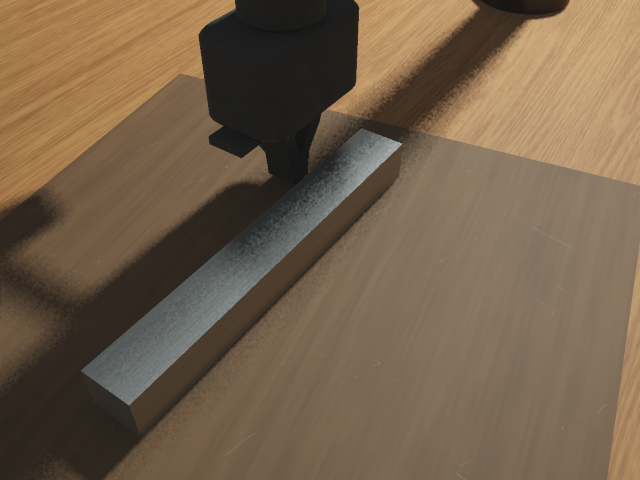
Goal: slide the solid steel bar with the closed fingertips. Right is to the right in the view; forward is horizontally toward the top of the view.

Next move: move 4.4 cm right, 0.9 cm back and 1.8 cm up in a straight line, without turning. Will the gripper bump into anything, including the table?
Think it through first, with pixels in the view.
Path of the gripper's tip: (288, 172) to (357, 159)
Height above the table: 0.5 cm to 2.2 cm
After 2.0 cm, a finger hits the solid steel bar at (329, 156).
Answer: Yes
